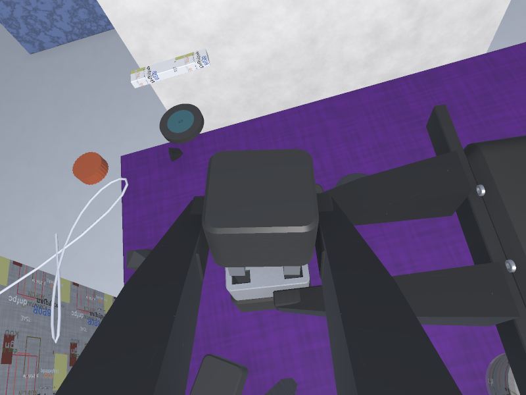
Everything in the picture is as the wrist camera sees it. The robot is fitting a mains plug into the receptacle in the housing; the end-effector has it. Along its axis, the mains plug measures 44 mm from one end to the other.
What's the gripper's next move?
Swing the mains plug's back end 5 degrees to the left and 10 degrees nearer to the camera, pivoting on its tip. Turn it 4 degrees anticlockwise, as seen from its back end. Then guide it straight in.
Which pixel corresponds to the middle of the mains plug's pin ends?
(264, 250)
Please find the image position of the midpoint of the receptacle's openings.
(264, 252)
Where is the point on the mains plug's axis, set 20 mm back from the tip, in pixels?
(262, 225)
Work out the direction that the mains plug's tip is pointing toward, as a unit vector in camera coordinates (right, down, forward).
[0.03, 0.60, 0.80]
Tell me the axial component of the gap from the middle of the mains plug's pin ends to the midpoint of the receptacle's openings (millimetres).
3
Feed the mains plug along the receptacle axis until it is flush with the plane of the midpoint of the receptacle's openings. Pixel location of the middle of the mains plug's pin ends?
(265, 252)
